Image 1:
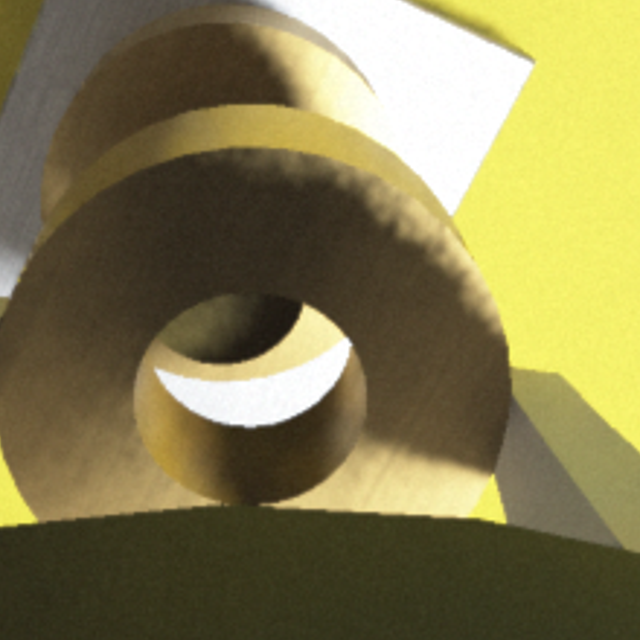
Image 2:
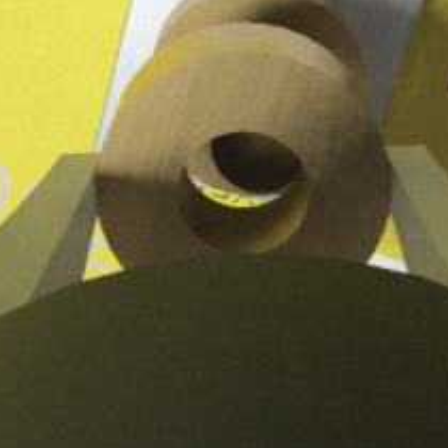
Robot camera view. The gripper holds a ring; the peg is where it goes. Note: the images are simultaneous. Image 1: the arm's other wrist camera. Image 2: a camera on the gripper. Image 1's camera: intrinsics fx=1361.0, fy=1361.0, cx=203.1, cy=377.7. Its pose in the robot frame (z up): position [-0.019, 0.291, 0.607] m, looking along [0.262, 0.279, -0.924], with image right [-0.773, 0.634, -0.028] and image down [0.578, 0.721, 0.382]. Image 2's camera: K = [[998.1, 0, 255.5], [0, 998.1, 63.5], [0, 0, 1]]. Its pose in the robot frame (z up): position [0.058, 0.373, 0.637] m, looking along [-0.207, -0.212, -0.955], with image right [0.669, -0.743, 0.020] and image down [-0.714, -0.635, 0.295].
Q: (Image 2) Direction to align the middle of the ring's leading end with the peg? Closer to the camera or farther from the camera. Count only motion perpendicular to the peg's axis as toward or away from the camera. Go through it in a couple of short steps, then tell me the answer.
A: Image 2: leading end at [243, 151], peg at [261, 146]
Image 1: leading end at [248, 332], peg at [220, 284]
Let g be the gap along the axis, d the offset away from image 2's camera, and s the offset to the right in image 2
s ≈ -3.1 mm
In image 2 it looks 0.7 mm out along the axis: 0.37 g + 0.93 d + 0.02 s = 0.7
In image 1 it looks 4.6 mm out along the axis: 0.32 g - 0.95 d - 0.06 s = 4.6
Solving: g = 7.4 mm, d = -2.1 mm
Final answer: Farther
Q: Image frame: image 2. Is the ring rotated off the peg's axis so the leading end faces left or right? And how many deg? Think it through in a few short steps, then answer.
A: Leading end at [243, 151]
10 mm back along its center line: [243, 175]
If it were straight, that would be at [244, 175]
The difference has a component of 0.4 px left
At about 6.2 px/mm, that's 0.4 / 6.2 = 0.1 mm
Its tail end leans asin(0.1 / 10) = 1° that way, so its leading end points right
Final answer: 1° right
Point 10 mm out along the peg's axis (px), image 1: [219, 317]
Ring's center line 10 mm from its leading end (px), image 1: [249, 370]
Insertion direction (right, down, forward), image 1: [0.03, -0.38, 0.92]
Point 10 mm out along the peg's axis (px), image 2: [262, 168]
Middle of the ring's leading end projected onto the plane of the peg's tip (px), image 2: [243, 136]
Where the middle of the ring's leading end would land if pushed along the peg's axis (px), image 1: [248, 307]
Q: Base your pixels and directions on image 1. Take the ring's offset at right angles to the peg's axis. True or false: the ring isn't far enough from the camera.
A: False
